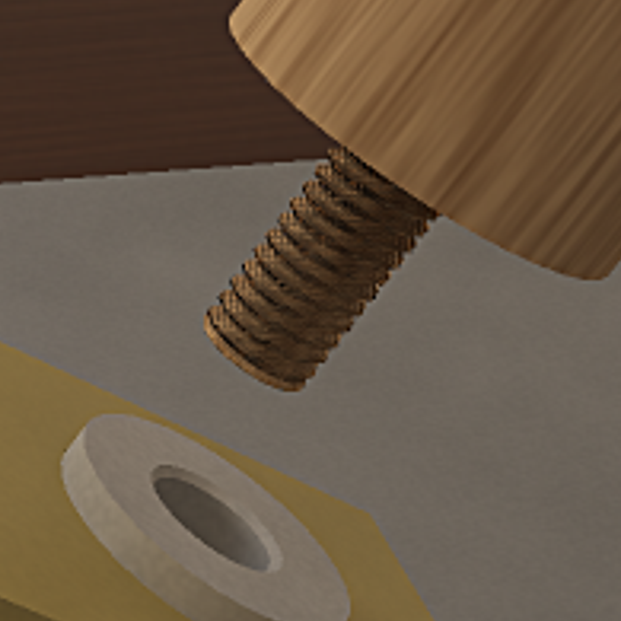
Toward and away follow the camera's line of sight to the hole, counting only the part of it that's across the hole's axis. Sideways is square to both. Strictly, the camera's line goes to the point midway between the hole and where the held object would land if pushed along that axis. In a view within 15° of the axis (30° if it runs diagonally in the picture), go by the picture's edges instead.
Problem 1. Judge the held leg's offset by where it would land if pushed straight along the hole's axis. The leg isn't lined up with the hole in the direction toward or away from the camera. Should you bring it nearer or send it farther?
Nearer

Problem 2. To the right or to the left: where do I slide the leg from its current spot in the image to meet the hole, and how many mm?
To the right, 6 mm

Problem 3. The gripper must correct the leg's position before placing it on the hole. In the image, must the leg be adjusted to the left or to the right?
To the right

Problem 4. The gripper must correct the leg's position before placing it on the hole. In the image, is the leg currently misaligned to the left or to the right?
To the left
